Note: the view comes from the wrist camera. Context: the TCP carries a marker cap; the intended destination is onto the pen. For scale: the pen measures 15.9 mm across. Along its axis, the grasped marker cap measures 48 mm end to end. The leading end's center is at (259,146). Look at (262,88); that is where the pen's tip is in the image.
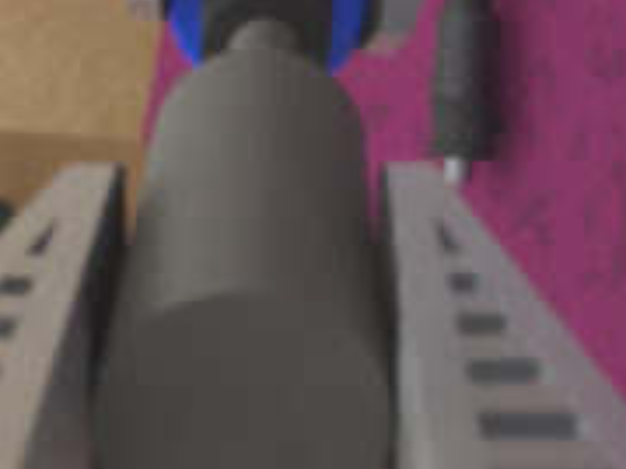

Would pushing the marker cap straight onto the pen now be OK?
Yes. It's lined up and straight, so slide it straight on.
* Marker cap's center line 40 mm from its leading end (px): (246,367)
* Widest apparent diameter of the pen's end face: 46 px
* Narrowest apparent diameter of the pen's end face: 42 px
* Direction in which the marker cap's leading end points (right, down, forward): [-0.03, -0.31, 0.95]
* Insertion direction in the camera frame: [-0.03, -0.31, 0.95]
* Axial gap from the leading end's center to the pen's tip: 15.1 mm
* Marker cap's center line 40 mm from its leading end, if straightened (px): (246,367)
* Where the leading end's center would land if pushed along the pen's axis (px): (262,88)
